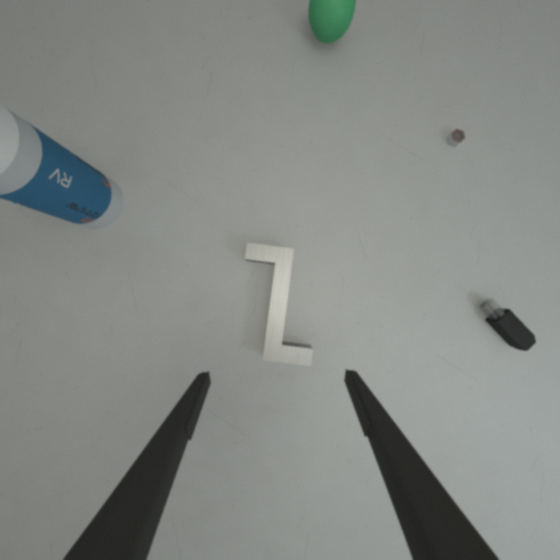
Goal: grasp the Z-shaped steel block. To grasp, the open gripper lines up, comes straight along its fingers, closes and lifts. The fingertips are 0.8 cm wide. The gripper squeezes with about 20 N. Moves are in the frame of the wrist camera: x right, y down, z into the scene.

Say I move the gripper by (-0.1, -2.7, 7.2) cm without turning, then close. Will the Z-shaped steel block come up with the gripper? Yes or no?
No

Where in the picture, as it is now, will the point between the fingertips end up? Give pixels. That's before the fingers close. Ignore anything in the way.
(277, 306)

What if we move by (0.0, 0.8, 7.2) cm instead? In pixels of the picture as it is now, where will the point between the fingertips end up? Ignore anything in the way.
(278, 346)

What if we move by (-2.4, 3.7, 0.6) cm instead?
(233, 439)
